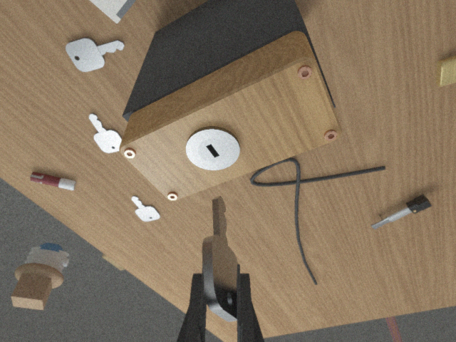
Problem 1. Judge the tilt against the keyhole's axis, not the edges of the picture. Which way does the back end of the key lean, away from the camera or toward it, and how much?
Away from the camera, 6 degrees.

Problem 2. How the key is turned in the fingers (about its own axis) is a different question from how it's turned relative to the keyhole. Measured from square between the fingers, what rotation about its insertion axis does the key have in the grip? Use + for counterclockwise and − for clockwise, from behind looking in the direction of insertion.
23°

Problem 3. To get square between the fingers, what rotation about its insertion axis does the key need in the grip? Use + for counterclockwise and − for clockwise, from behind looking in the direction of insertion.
-23°

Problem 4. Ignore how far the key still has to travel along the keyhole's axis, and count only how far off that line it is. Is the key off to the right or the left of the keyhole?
It's off to the right.

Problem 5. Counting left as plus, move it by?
3.4 mm

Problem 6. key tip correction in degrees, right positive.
4
